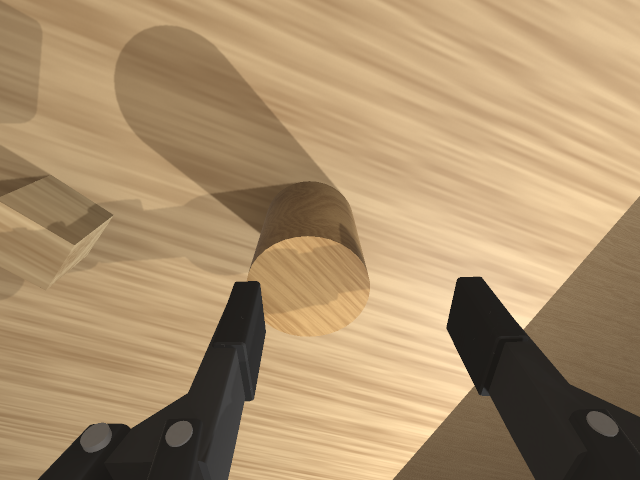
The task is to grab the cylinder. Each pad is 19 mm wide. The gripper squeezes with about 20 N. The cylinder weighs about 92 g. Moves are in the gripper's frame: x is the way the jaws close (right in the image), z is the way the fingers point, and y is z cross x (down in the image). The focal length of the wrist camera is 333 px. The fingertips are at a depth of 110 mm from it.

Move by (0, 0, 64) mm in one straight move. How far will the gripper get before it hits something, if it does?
About 31 mm

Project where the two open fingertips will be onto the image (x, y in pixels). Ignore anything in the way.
(280, 224) and (404, 222)

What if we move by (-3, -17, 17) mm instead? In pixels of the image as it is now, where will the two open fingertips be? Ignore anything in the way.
(255, 238) and (431, 234)

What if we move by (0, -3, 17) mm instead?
(268, 271) and (435, 268)

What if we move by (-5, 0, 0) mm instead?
(248, 308) and (435, 304)

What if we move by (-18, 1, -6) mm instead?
(205, 324) and (400, 319)

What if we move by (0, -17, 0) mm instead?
(258, 263) and (460, 259)

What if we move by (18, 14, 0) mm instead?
(319, 339) and (494, 335)

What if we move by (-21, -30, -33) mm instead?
(120, 299) and (431, 293)

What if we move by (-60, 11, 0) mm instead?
(91, 337) and (271, 333)
